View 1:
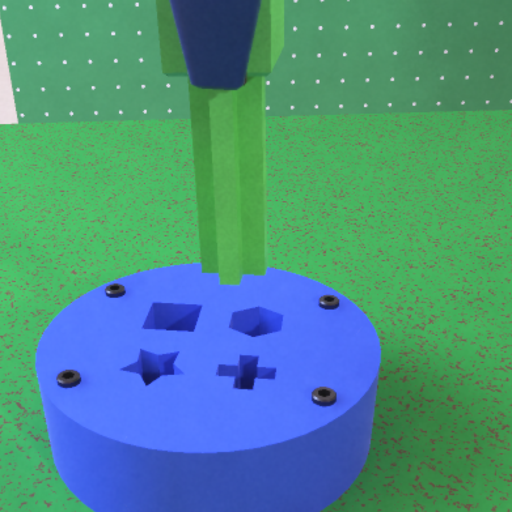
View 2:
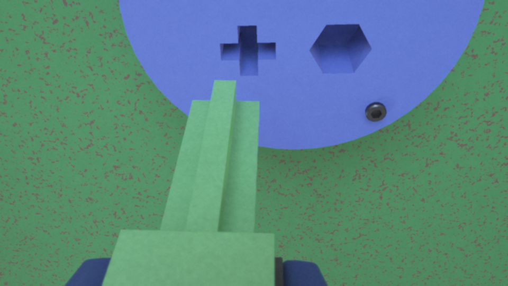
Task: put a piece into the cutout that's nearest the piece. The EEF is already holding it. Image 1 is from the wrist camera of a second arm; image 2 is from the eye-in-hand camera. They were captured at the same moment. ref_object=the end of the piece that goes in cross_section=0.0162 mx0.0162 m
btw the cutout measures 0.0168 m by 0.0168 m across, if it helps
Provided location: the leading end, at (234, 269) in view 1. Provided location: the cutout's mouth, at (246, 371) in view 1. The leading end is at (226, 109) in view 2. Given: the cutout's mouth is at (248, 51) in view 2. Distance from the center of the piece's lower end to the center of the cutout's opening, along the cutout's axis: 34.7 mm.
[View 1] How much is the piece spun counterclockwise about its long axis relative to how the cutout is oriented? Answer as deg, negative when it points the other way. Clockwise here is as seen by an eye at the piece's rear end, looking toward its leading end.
-2
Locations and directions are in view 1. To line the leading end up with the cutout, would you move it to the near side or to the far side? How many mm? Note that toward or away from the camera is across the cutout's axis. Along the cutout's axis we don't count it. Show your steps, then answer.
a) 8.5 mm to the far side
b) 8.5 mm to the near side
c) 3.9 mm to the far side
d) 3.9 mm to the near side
View 1: leading end at (234, 269), cutout at (246, 371)
View 2: leading end at (226, 109), cutout at (248, 51)
Let g be the gap along the axis, d the offset away from view 1's camera, and s the offset to the right in view 1
s ≈ -2.9 mm
In view 1 it looks 26.1 mm out along the axis: 0.82 g + 0.58 d = 26.1
In view 2 it looks -4.4 mm across the axis (right is positive): 0.97 d + 0.22 s = -4.4
Solving: g = 34.6 mm, d = -3.9 mm
Final answer: c
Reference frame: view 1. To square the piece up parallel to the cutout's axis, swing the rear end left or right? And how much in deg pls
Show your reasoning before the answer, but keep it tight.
Leading end at (234, 269)
30 mm back along its center line: (229, 154)
If it were straight, that would be at (233, 154)
The difference has a component of 3.8 px left
At about 4.31 px/mm, that's 3.8 / 4.31 = 0.9 mm
Its rear end leans asin(0.9 / 30) = 2° that way, so its leading end points right
Final answer: right, 2°
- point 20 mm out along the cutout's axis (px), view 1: (246, 311)
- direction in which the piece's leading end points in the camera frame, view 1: [0.05, 0.82, 0.57]
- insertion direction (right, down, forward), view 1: [0.02, 0.82, 0.57]
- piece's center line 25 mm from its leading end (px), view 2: (216, 175)
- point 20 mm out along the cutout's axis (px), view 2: (245, 86)
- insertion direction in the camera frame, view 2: [0.02, -0.61, 0.79]
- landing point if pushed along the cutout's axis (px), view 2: (233, 44)
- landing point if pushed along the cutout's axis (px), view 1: (236, 379)
